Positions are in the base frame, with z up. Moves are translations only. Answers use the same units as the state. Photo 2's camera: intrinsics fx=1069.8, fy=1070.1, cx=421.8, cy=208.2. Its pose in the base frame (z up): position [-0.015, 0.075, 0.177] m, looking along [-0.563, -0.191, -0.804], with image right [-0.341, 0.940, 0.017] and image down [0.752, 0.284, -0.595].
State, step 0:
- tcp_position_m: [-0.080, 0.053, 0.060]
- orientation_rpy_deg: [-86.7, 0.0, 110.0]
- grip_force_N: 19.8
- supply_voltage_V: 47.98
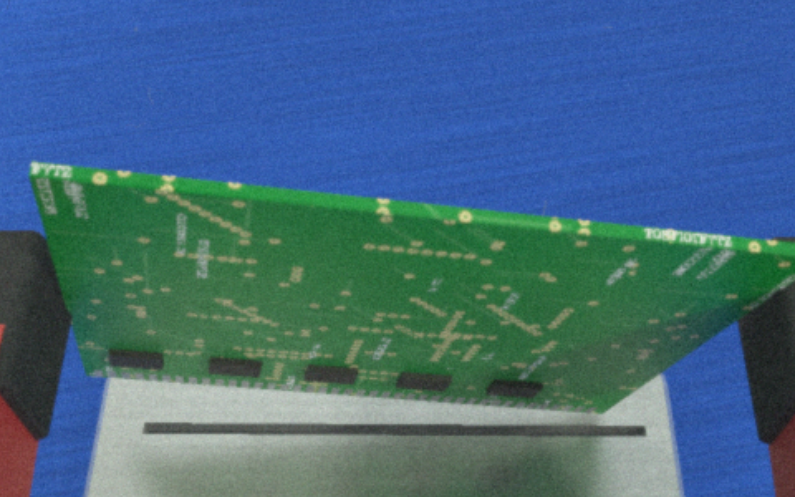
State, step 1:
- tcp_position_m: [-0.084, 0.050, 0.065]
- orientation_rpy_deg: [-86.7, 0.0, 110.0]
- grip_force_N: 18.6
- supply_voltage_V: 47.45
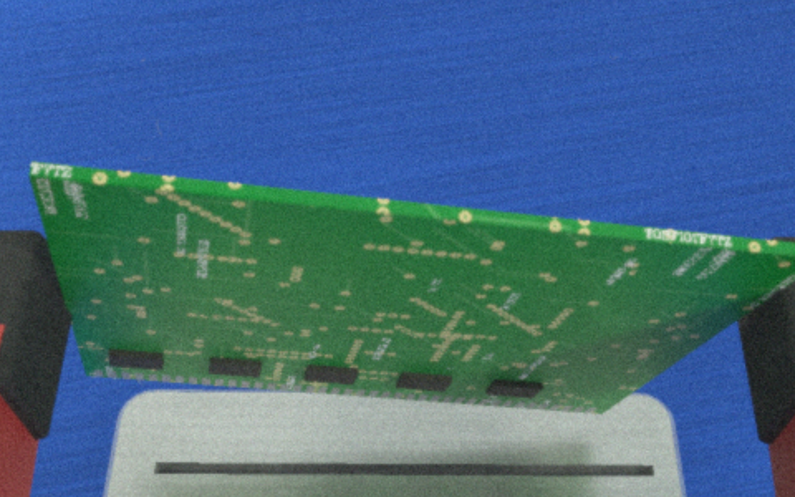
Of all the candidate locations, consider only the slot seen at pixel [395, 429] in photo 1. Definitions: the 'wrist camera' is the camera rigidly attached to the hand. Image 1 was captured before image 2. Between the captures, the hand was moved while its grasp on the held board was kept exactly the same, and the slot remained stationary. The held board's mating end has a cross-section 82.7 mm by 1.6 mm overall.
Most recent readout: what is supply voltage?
47.45 V
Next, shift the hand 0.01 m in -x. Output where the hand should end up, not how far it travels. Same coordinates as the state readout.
[-0.094, 0.050, 0.065]
